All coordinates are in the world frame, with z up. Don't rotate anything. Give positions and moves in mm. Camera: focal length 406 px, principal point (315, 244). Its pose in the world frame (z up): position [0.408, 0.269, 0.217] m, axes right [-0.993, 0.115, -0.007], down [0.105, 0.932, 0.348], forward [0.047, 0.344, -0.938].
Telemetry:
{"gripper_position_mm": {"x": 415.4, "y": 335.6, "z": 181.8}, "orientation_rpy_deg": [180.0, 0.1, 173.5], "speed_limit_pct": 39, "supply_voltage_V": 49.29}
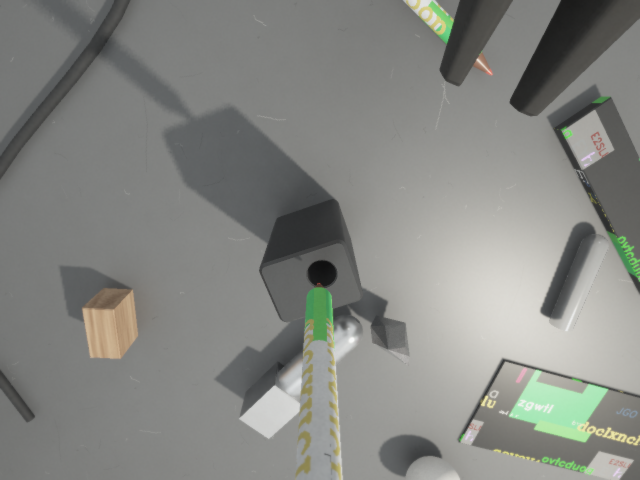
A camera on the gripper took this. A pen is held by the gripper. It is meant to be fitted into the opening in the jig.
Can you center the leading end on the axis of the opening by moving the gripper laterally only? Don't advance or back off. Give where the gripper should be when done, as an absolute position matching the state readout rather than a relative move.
{"x": 414.3, "y": 335.7, "z": 181.8}
